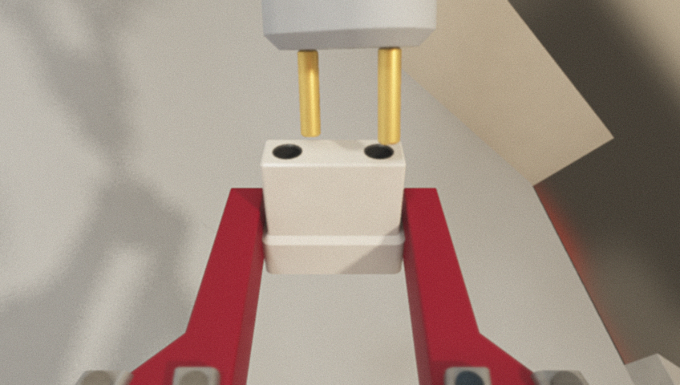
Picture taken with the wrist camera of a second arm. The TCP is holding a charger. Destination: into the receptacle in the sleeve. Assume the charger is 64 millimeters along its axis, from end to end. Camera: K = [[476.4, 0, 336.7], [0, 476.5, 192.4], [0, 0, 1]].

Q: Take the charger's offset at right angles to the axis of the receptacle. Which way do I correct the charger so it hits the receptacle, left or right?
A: left
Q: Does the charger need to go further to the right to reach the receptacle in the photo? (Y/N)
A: N
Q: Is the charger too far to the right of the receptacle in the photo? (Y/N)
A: Y
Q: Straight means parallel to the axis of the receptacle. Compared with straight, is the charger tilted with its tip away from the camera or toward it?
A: It's tilted with its tip toward the camera.
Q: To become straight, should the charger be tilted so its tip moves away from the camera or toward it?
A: It should be tilted so its tip moves away from the camera.
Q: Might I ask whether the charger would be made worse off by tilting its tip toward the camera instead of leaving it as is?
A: Yes
